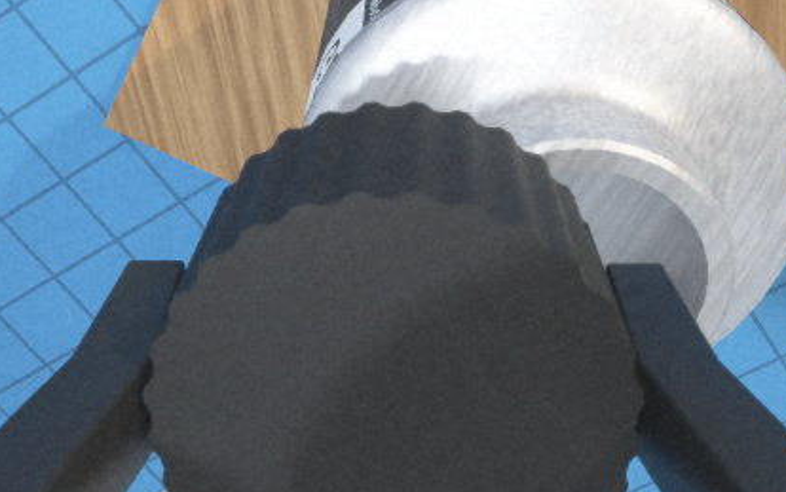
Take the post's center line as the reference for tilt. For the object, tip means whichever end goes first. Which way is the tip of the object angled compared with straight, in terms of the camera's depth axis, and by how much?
Away from the camera, 6.0°

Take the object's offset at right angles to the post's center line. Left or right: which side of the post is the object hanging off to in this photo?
left

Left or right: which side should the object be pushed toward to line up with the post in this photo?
right

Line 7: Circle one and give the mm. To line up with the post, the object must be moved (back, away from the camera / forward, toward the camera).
Back, away from the camera, 10.3 mm

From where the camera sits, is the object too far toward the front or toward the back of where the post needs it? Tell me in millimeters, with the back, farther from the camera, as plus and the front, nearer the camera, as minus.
-10.3 mm

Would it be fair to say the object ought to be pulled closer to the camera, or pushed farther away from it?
pushed
